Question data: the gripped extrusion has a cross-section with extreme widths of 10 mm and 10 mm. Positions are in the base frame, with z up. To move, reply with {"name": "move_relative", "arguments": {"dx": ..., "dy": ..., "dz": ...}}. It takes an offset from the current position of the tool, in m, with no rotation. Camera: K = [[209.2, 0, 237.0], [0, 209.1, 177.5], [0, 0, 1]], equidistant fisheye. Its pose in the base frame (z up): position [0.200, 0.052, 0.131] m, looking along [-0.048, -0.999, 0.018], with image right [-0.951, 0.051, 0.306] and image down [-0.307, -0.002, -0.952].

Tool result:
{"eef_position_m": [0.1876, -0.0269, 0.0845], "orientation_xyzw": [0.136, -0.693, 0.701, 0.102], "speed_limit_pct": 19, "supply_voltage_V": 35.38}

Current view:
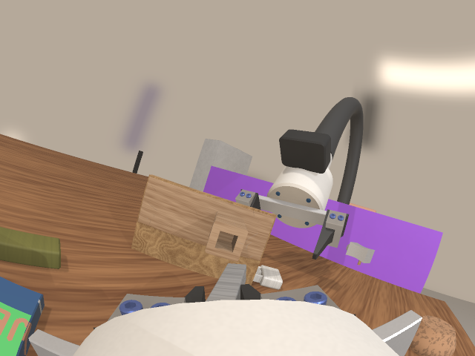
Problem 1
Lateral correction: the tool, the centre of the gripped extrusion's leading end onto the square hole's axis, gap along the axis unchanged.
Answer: {"name": "move_relative", "arguments": {"dx": 0.0084, "dy": 0.0000, "dz": 0.0093}}
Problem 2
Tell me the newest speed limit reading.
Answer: 19%
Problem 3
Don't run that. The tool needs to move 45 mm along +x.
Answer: {"name": "move_relative", "arguments": {"dx": 0.0450, "dy": 0.0000, "dz": 0.0000}}
